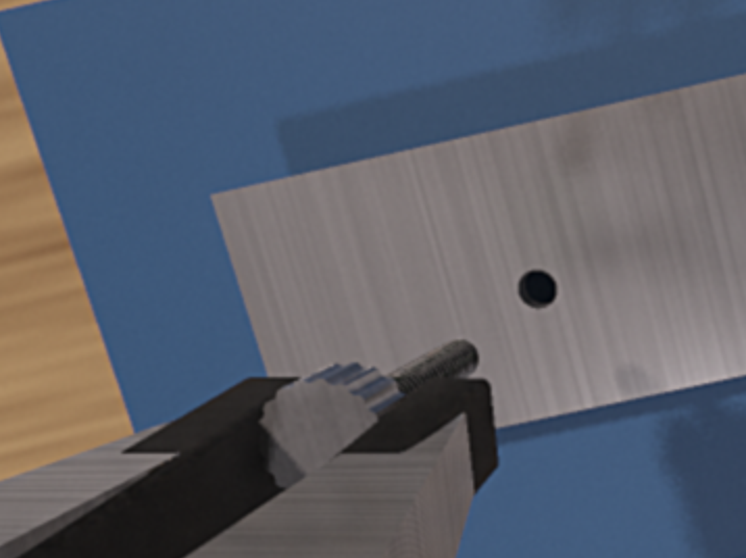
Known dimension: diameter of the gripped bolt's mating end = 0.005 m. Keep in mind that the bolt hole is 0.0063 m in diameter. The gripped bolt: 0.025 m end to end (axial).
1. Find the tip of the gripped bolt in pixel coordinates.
(460, 357)
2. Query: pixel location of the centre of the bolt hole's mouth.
(537, 289)
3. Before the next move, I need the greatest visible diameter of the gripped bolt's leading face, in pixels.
40
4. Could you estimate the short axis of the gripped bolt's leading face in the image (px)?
37
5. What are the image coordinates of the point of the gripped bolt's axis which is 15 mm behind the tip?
(386, 402)
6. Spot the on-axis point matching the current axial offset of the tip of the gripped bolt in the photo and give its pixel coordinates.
(444, 344)
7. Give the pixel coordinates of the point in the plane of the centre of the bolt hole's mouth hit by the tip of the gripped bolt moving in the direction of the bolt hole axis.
(550, 299)
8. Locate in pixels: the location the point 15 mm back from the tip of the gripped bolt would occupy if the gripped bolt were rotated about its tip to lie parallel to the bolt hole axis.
(389, 403)
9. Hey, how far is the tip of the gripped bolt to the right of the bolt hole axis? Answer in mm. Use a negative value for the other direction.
2
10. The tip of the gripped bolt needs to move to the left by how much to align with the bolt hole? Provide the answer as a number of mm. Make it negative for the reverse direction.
2
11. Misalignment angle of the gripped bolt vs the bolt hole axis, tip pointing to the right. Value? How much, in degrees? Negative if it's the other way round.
1
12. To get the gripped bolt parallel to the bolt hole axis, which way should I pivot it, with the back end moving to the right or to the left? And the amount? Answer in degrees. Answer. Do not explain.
1 deg right
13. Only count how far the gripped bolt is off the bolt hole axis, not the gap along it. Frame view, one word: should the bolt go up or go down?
up
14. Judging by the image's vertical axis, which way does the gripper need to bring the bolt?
Up
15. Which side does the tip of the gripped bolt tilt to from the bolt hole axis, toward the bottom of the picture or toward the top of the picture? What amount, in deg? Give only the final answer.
1 deg down
